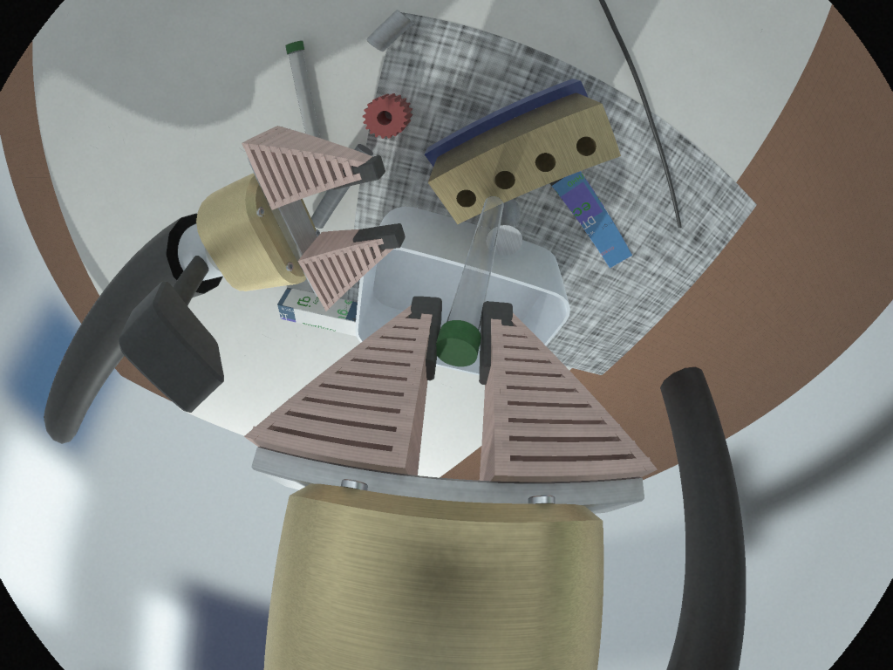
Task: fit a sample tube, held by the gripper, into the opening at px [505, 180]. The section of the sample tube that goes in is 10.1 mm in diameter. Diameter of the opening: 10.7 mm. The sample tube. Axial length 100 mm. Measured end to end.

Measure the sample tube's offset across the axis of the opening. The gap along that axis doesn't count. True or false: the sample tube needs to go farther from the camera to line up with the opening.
False

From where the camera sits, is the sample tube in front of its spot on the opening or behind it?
behind

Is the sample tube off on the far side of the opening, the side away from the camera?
Yes

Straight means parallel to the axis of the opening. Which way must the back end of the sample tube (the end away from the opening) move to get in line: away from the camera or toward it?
Away from the camera

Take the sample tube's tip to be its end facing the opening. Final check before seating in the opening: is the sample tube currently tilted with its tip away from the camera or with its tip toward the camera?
It is tilted with its tip 3° away from the camera.

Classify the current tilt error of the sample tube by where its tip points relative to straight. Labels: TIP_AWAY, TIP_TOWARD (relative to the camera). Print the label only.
TIP_AWAY

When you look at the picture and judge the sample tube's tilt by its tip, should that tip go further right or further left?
The tip should go further left.

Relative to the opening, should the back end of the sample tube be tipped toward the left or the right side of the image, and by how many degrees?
Toward the right side, 7 degrees

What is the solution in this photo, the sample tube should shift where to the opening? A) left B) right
B
